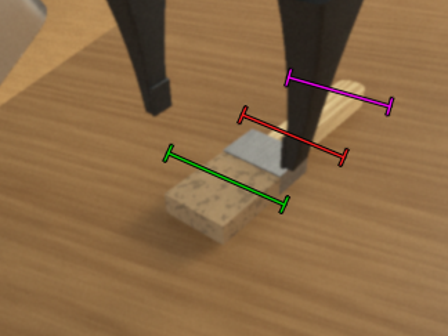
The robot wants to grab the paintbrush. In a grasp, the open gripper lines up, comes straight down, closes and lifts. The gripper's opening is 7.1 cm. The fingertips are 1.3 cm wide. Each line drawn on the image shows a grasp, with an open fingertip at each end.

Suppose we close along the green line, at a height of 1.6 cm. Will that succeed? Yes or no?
No
